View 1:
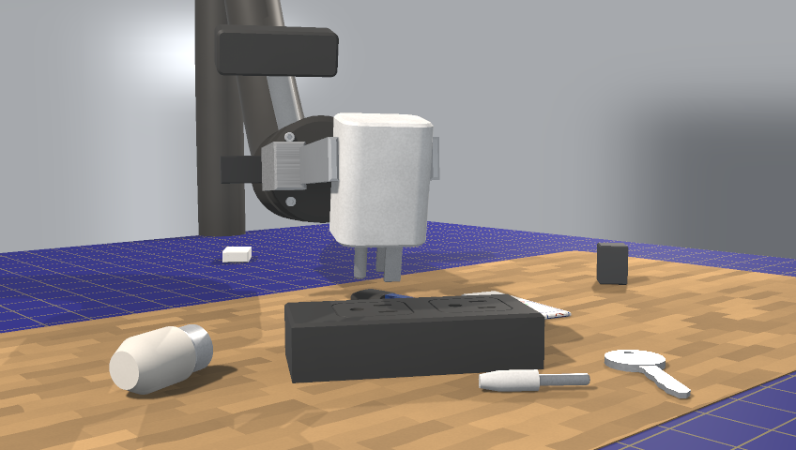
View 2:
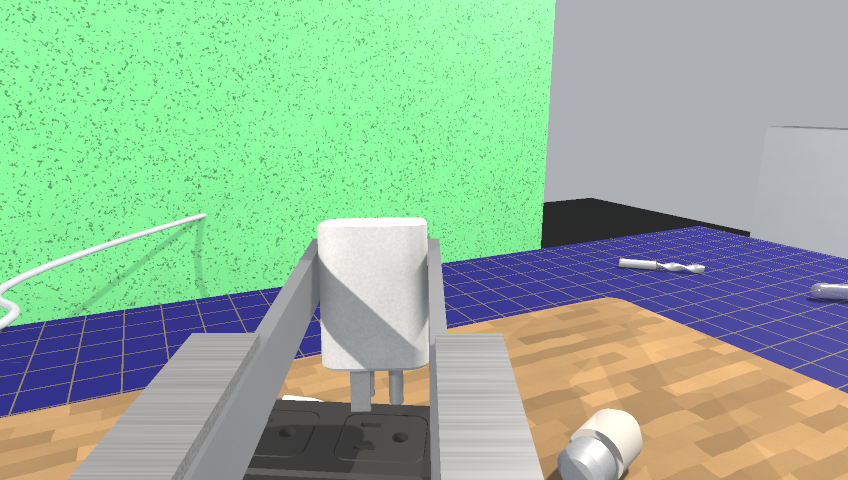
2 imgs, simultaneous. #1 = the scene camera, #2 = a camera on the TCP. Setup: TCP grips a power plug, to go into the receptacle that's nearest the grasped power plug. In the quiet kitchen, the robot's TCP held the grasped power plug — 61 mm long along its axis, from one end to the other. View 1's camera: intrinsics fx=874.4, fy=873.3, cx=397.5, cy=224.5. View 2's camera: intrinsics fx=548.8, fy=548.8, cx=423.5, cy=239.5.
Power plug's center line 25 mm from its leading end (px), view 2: (376, 329)

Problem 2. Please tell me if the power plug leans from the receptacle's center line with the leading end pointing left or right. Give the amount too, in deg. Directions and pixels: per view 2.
1° right

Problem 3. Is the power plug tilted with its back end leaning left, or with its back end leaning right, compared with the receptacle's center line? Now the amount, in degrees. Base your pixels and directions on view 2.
1° left
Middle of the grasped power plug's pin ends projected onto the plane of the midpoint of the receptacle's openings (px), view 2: (379, 436)
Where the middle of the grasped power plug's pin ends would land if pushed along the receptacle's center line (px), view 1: (375, 308)
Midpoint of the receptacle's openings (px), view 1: (372, 308)

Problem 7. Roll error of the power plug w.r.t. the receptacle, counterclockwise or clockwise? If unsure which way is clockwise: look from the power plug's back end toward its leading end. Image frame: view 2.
Counterclockwise

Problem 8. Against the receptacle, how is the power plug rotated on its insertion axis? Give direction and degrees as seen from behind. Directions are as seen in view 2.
Anticlockwise 4°
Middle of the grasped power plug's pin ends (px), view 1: (374, 276)
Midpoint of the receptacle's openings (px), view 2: (382, 436)
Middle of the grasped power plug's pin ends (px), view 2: (378, 403)

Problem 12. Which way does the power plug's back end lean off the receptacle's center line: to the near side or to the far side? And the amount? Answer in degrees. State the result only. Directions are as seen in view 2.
9° to the far side

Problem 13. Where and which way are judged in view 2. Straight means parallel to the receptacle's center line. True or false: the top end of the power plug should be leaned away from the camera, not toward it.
False

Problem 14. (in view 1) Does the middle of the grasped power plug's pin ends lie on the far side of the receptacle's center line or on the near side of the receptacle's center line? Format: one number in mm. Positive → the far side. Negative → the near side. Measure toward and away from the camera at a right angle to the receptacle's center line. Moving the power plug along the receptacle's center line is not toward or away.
0

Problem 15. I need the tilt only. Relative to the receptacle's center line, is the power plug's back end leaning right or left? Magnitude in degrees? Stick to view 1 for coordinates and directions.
3° right

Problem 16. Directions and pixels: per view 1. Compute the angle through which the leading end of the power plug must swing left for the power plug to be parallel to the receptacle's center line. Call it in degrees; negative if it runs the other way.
-3

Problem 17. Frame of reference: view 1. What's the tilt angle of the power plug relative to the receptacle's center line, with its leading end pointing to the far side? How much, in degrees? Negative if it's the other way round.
8

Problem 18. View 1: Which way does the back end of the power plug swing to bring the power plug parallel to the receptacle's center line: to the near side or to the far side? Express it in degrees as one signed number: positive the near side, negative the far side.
-8
